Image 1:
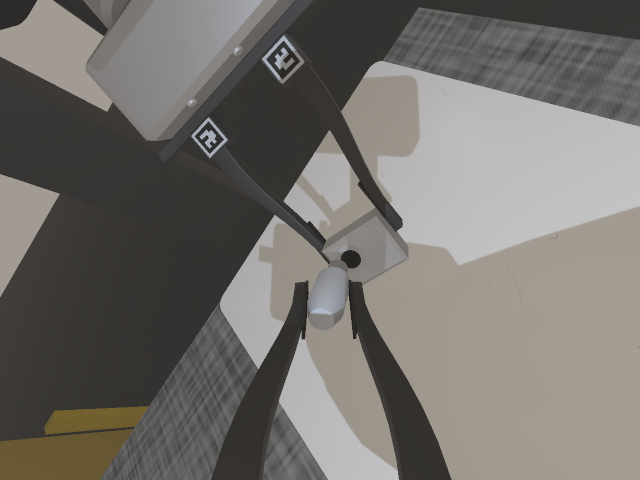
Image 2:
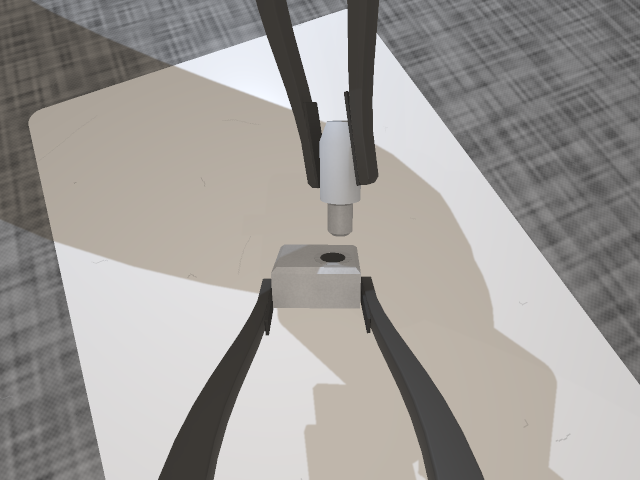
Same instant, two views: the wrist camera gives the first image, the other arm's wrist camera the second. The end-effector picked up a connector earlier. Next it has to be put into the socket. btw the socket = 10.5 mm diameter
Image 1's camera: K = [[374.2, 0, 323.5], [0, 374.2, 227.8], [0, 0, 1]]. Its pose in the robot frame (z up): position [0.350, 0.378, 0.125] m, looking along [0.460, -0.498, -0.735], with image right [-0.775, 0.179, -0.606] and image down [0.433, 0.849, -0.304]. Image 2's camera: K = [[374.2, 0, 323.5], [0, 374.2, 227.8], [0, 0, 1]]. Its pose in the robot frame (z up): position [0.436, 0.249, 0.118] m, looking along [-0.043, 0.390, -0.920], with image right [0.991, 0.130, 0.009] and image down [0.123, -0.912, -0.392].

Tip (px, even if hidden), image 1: [338, 267]
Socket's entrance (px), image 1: [350, 259]
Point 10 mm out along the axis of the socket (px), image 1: [348, 268]
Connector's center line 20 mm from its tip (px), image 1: [331, 288]
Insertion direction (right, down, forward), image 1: [0.19, -0.37, 0.91]
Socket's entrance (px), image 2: [332, 257]
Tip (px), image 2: [340, 233]
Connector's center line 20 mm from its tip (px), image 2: [340, 183]
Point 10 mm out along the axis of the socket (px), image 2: [332, 234]
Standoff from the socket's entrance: 12 mm
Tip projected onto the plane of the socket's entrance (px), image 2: [339, 261]
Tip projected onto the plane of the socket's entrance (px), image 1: [341, 256]
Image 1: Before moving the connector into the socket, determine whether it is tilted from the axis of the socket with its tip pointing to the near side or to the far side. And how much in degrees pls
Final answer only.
0°
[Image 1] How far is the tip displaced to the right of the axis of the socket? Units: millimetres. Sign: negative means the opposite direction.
-5
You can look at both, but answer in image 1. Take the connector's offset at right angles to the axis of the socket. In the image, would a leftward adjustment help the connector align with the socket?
No
